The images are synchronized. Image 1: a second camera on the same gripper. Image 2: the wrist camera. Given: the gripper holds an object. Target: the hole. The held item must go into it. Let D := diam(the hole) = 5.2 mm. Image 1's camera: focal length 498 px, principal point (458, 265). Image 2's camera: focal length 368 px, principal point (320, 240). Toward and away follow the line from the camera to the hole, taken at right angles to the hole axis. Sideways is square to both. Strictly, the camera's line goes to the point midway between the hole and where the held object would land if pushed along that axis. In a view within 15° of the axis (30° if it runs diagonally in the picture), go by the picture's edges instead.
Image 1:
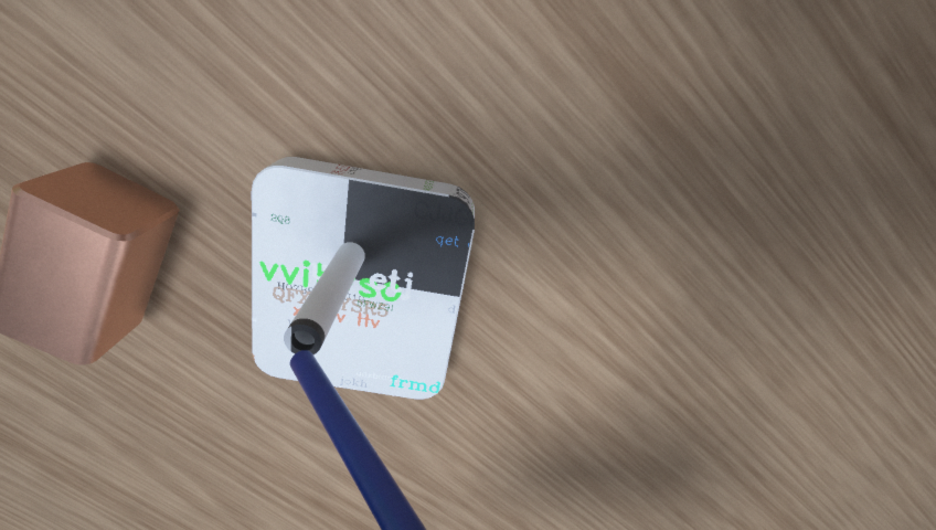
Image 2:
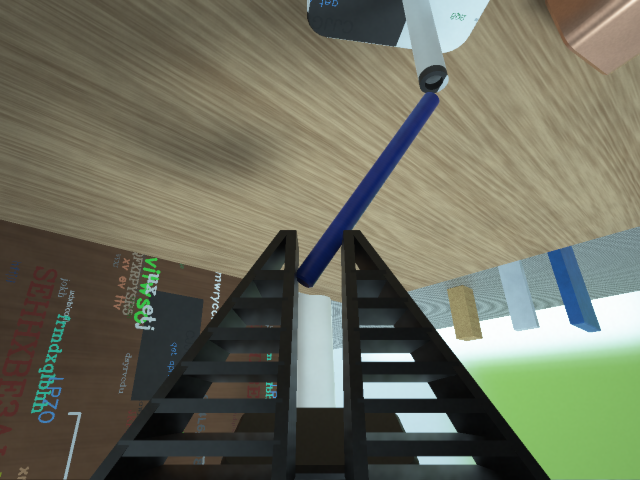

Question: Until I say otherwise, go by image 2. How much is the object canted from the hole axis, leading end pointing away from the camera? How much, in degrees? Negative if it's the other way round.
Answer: +17
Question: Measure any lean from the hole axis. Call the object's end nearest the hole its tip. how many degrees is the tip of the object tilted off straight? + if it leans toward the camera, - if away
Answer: -17°
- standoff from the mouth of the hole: 6 mm
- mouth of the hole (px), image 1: (302, 340)
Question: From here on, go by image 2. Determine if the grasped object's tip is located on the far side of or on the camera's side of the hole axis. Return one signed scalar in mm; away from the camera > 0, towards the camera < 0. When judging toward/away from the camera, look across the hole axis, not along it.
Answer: -1
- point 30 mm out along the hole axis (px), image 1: (242, 446)
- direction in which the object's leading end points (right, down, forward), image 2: [0.54, -0.75, 0.37]
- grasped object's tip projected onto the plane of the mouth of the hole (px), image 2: (428, 82)
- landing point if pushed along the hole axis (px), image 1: (310, 342)
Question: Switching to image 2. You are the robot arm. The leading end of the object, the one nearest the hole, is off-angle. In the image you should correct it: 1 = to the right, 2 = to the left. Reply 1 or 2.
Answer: 2
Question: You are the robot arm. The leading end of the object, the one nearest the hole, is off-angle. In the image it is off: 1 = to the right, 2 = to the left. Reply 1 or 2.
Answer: 1
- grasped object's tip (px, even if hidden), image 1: (301, 359)
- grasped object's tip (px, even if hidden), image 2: (431, 98)
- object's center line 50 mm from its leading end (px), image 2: (338, 231)
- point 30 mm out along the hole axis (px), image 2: (453, 167)
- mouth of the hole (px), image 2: (433, 82)
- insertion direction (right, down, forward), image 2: [-0.03, -0.90, 0.43]
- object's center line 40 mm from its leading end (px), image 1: (388, 504)
